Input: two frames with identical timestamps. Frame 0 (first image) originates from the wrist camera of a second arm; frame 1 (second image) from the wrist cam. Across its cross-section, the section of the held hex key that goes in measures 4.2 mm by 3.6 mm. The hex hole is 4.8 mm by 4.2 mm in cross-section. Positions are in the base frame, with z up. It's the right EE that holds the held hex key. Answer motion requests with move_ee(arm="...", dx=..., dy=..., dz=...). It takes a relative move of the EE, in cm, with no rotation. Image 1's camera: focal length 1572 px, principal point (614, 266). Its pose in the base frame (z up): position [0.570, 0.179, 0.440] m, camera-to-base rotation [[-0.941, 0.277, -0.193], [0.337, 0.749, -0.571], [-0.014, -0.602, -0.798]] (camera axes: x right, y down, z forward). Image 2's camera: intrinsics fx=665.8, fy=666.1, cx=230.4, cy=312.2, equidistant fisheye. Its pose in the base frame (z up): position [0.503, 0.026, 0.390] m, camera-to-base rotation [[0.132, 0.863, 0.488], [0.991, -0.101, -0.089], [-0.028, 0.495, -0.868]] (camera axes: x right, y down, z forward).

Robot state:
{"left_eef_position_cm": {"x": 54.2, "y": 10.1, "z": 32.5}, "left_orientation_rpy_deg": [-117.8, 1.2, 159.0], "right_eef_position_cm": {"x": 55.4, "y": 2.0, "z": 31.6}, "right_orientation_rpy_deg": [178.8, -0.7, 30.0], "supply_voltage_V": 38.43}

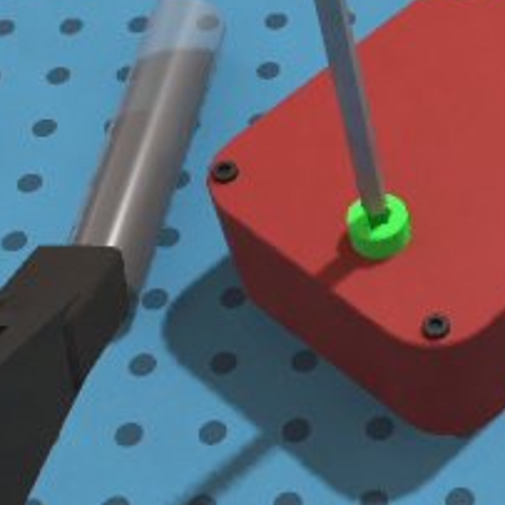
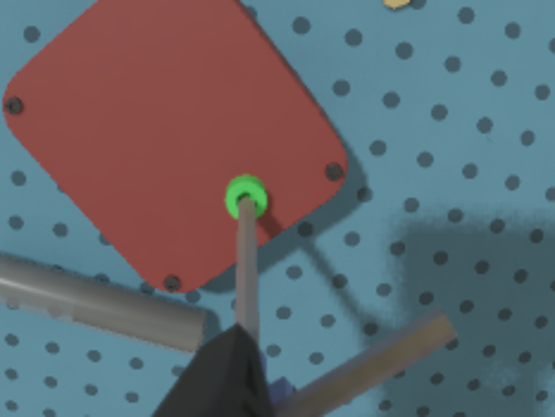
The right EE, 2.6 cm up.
move_ee(arm="right", dx=0.0, dy=0.0, dz=2.6)
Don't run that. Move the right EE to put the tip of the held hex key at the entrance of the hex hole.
move_ee(arm="right", dx=0.0, dy=0.0, dz=-0.2)
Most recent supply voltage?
38.43 V
